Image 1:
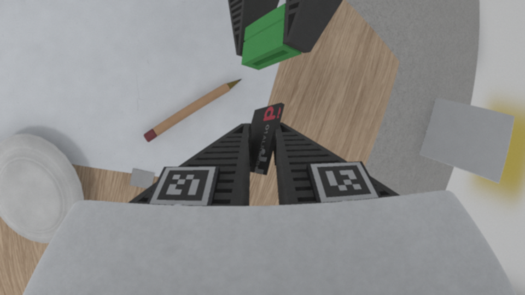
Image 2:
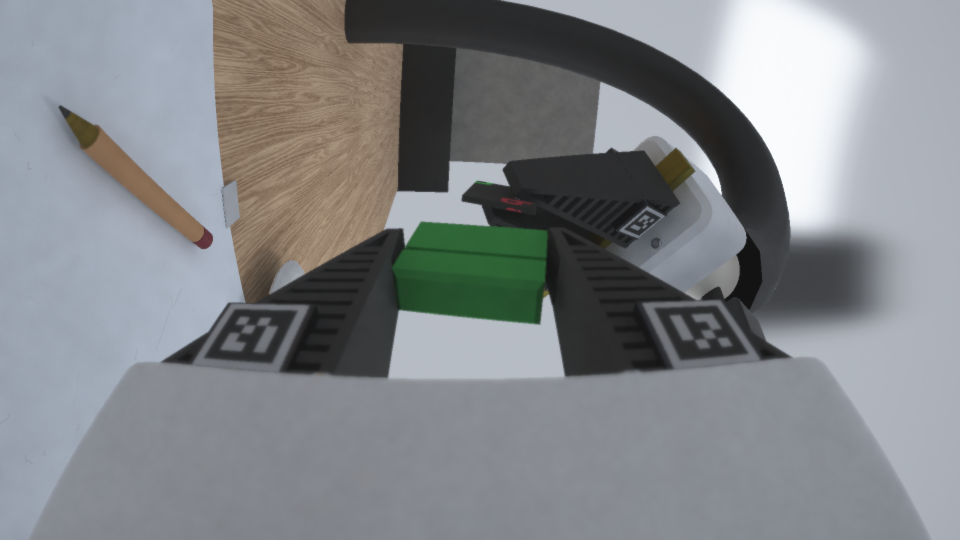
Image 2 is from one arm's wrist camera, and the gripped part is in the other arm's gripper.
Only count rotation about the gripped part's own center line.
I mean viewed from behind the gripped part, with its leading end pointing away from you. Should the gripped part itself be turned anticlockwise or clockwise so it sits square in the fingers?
anticlockwise

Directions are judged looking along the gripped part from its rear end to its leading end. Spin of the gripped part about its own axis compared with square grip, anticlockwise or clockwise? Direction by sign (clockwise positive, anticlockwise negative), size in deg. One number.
31

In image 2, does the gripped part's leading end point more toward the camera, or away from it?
toward
